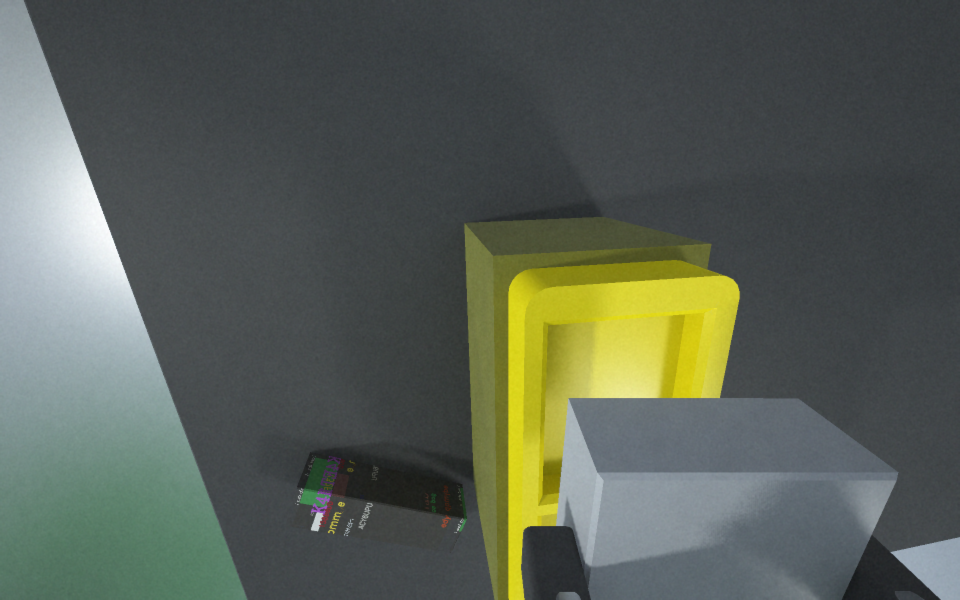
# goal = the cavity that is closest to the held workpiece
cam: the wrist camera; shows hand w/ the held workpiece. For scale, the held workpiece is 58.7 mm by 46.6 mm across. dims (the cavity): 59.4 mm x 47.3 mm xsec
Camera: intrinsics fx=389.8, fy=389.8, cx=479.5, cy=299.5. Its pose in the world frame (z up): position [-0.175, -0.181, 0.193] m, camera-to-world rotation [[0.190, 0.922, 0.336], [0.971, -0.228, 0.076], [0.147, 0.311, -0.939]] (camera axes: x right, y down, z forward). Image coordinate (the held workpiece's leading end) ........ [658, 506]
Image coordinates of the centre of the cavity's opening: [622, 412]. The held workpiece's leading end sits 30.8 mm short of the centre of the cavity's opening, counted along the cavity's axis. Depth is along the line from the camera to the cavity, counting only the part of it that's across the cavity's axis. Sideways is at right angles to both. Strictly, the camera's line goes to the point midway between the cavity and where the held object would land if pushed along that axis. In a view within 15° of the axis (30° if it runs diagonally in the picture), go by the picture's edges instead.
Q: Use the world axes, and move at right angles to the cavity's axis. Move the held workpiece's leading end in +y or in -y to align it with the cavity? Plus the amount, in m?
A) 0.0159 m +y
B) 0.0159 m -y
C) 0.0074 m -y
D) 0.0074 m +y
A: D
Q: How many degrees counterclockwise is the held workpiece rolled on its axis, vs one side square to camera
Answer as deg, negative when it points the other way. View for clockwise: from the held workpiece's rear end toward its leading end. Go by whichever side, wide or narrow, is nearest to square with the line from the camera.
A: -30
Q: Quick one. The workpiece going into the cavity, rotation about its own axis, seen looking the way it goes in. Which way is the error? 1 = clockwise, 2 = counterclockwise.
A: 1
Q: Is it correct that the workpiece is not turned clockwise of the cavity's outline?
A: No
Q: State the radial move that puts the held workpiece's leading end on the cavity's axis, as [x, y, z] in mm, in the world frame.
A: [-2.0, 7.4, 0.0]
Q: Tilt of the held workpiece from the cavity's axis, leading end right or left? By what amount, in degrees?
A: 7 degrees right
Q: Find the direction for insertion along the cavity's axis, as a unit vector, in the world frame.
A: [0.00, 0.00, -1.00]
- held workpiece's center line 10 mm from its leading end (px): [679, 546]
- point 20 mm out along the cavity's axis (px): [660, 458]
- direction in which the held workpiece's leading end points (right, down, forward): [-0.01, -0.33, 0.94]
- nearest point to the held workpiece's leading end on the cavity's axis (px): [688, 491]
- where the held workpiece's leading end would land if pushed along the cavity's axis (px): [599, 424]
